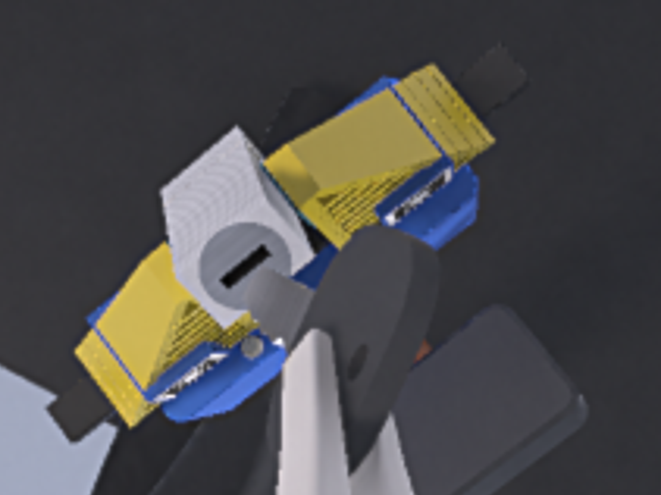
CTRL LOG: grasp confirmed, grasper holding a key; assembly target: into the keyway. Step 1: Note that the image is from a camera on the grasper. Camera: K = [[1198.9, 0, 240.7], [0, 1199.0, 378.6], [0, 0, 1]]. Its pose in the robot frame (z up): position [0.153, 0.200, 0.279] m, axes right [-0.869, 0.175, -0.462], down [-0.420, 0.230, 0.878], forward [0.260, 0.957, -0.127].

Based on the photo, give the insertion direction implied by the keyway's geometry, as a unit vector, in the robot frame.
[0.52, 0.72, -0.46]

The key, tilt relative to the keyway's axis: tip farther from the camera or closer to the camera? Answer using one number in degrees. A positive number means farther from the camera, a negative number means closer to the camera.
12

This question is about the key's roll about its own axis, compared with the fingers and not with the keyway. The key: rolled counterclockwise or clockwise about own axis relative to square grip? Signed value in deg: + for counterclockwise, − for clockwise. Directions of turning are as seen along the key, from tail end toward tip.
6

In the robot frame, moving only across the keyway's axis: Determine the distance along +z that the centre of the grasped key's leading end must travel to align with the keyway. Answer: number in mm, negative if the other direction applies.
0.9

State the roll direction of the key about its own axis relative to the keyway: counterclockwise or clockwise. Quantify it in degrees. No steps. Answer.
counterclockwise, 24 deg

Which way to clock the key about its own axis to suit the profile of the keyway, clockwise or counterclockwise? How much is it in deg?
clockwise, 24 deg

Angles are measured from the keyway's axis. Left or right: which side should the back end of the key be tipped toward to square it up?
Left

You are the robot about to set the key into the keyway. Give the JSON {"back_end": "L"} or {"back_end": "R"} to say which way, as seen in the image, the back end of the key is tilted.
{"back_end": "R"}
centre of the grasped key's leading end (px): [252, 293]
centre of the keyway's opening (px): [245, 266]
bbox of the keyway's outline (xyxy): [218, 243, 272, 290]
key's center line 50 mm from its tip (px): [358, 360]
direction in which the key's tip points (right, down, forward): [-0.21, -0.21, 0.96]
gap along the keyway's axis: 14.4 mm
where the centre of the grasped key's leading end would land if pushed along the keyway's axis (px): [241, 256]
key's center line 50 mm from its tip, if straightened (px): [307, 476]
